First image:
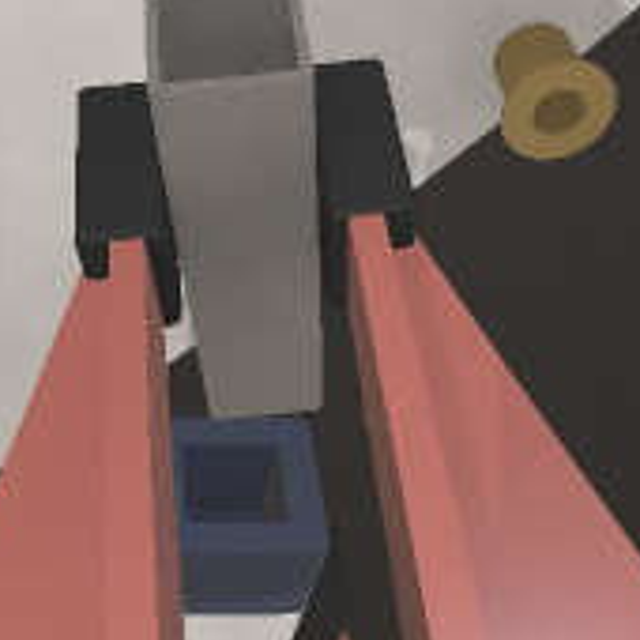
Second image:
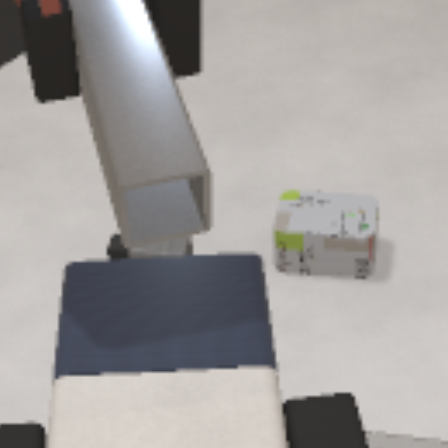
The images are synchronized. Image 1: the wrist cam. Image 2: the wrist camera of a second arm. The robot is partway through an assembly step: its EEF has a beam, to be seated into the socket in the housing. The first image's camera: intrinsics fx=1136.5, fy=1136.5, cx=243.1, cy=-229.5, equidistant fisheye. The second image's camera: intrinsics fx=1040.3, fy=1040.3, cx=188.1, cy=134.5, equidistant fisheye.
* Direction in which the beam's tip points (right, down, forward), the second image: [0.25, 0.67, -0.70]
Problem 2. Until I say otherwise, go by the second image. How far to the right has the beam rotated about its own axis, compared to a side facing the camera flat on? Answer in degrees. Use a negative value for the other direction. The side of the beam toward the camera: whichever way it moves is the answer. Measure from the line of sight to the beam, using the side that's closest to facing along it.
10
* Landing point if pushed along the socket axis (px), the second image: (168, 331)
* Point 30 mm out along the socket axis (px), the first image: (263, 362)
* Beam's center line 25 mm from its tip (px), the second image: (132, 108)
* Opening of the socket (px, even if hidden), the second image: (168, 331)
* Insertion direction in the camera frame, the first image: [-0.14, 0.94, 0.33]
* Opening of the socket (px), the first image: (234, 482)
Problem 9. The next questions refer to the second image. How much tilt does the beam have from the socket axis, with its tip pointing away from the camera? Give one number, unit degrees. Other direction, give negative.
11
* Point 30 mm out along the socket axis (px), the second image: (166, 204)
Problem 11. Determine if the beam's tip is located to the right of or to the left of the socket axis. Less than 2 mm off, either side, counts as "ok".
ok
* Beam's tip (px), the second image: (166, 210)
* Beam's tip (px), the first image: (261, 367)
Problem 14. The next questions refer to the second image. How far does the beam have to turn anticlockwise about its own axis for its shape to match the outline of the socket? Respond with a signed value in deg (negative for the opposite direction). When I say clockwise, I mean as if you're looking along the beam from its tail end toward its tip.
0
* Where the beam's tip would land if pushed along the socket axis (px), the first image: (234, 482)
